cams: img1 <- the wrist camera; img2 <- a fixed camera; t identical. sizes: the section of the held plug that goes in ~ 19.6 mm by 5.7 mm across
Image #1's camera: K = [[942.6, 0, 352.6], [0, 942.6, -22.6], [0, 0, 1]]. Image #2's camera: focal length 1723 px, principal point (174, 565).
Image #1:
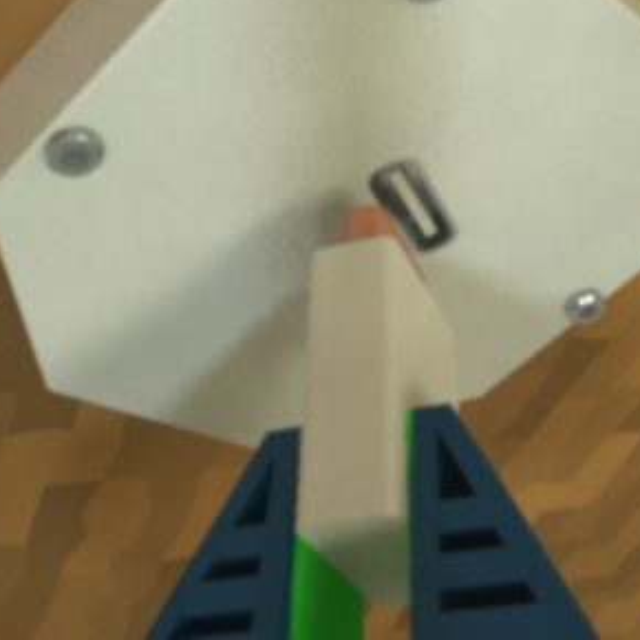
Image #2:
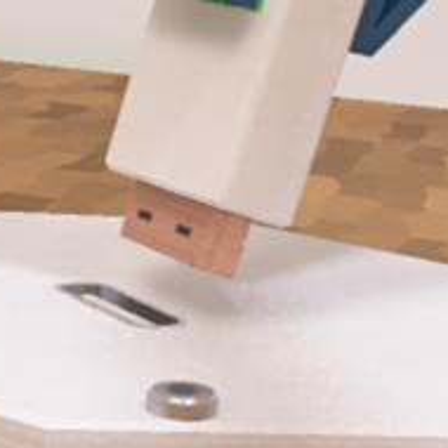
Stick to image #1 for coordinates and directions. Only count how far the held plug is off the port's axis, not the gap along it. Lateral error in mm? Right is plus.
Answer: -6 mm

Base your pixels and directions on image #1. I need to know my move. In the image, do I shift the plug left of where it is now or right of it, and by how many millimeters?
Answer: Right of it, 6 mm

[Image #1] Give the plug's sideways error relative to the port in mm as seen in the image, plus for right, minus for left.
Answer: -6 mm

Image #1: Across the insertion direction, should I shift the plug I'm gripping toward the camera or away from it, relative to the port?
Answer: I should shift it away from the camera.

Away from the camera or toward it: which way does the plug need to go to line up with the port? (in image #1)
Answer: away

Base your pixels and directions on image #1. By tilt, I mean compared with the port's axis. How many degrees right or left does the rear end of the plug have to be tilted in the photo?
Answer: 16° right.

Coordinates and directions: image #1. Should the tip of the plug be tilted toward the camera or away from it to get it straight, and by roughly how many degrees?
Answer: Away from the camera, 2°
